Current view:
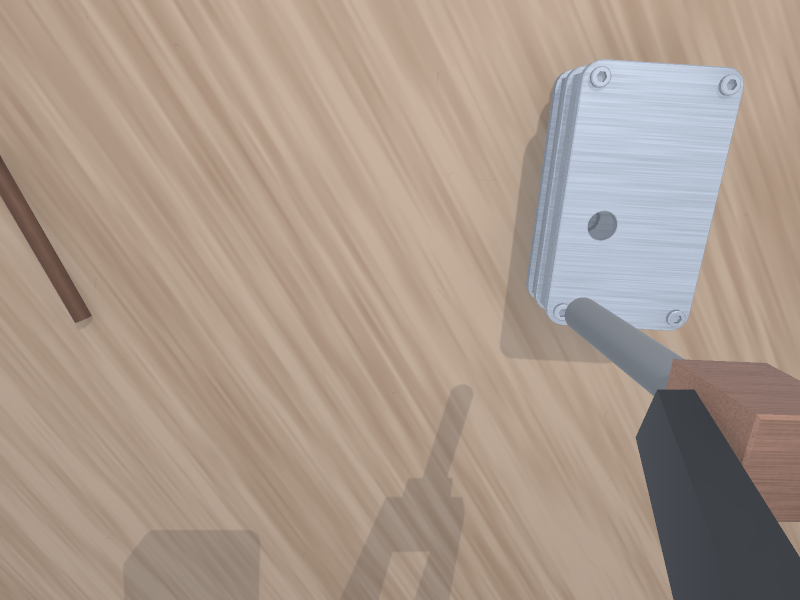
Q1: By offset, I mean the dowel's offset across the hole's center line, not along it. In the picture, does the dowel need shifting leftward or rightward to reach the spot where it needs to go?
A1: It needs shifting rightward.

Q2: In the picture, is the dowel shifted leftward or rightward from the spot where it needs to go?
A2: It's shifted leftward.

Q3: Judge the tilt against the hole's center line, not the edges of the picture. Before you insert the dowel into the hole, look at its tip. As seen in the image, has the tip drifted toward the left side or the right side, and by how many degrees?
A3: The left side, 5 degrees

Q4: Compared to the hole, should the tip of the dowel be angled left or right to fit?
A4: Right.

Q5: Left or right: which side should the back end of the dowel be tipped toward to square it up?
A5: Left

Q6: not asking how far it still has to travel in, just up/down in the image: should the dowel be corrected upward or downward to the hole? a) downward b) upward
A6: b
